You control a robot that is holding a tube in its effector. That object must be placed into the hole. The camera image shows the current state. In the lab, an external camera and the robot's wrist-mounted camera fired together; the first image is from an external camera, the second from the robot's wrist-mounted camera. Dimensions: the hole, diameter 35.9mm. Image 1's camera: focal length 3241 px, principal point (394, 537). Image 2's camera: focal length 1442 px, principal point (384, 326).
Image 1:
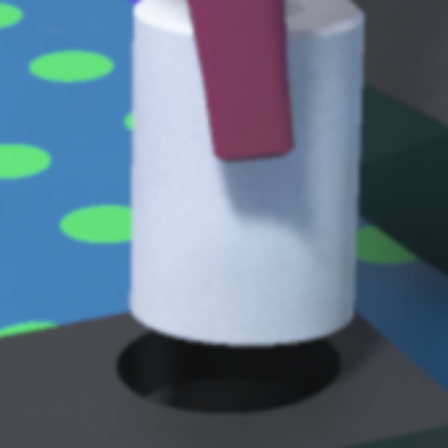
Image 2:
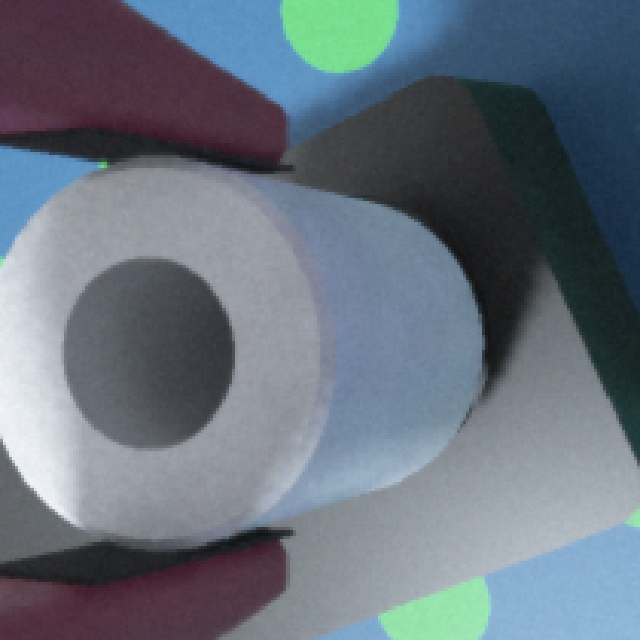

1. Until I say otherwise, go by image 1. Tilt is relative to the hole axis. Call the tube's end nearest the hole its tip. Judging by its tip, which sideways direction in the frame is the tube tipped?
Left
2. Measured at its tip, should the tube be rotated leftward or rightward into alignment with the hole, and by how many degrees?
Rightward, 2°
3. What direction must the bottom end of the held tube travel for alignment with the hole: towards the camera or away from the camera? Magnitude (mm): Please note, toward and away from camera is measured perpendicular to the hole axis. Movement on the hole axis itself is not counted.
0.0 mm
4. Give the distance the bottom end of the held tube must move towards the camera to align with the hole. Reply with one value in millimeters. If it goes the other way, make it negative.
0.0
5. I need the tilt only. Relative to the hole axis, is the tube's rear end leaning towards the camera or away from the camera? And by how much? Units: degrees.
Away, 7 degrees
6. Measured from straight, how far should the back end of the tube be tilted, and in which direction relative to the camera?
7°, toward the camera
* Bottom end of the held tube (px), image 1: (242, 308)
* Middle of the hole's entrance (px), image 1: (228, 363)
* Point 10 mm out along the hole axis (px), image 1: (228, 306)
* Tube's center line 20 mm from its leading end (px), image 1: (245, 185)
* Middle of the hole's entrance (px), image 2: (354, 336)
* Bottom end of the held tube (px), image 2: (341, 346)
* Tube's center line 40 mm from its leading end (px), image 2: (189, 351)
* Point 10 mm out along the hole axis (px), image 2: (322, 347)
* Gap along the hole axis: 9.6 mm
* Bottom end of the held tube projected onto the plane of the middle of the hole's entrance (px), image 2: (370, 336)
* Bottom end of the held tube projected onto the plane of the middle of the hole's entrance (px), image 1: (243, 363)
